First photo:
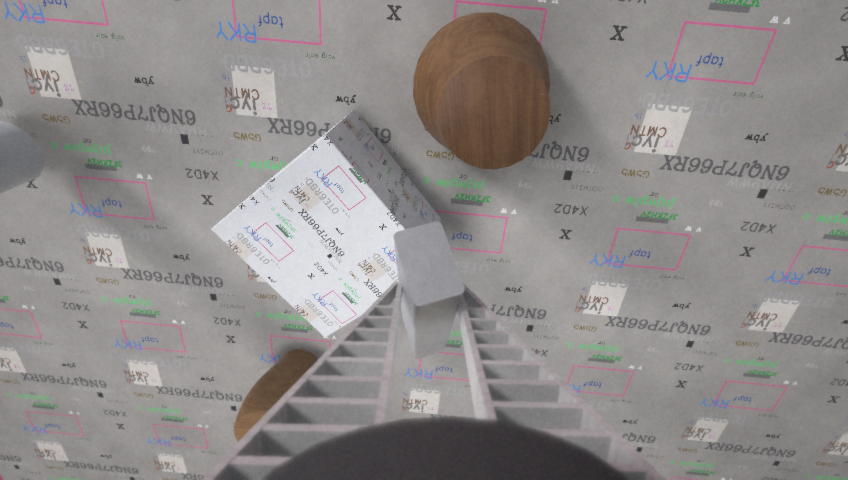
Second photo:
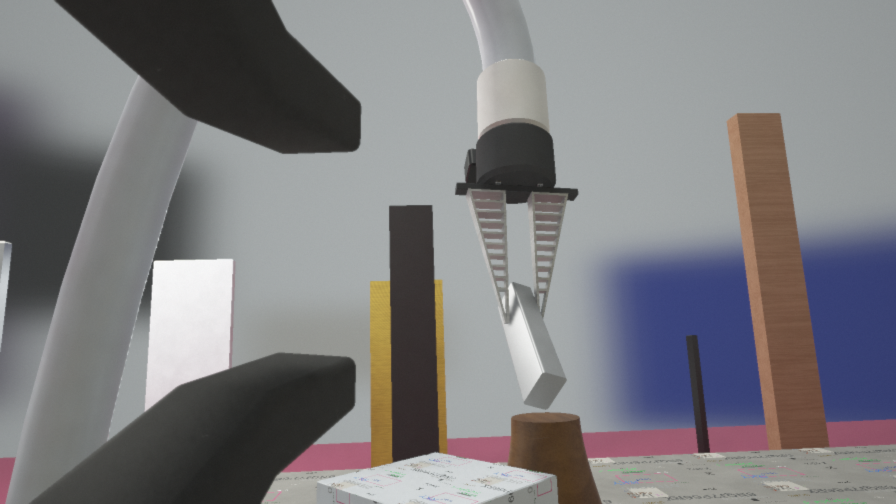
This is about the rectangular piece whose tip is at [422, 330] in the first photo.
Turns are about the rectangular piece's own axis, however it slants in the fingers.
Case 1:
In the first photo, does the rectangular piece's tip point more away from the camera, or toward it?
away

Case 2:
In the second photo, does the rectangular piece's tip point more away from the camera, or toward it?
toward

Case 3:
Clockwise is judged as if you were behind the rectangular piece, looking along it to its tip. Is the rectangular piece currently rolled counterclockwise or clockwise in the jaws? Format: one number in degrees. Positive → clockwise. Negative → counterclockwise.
-18

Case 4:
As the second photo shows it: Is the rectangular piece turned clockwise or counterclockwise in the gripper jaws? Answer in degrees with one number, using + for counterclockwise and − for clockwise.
-18
